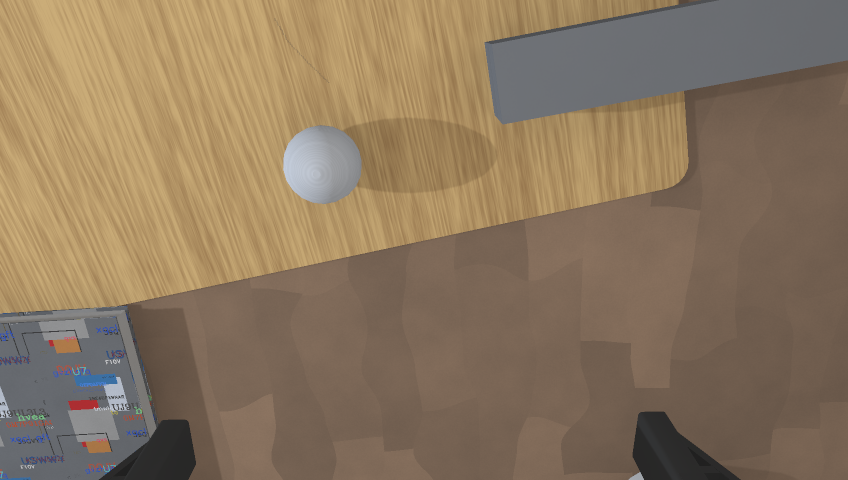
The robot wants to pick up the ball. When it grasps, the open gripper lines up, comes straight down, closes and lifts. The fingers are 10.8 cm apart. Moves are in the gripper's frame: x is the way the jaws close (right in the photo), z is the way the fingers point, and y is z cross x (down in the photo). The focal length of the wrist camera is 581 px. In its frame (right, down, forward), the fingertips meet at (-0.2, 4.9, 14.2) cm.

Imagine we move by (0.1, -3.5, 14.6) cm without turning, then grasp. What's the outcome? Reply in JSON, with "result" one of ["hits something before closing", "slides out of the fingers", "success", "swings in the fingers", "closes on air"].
{"result": "hits something before closing"}

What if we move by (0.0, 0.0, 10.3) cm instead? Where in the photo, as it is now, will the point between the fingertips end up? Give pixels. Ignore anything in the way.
(414, 270)

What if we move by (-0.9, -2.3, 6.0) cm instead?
(384, 257)

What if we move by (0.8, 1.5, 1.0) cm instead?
(446, 459)

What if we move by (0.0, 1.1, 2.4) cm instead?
(415, 413)

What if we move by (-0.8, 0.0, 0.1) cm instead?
(380, 436)

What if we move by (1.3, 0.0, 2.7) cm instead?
(459, 375)
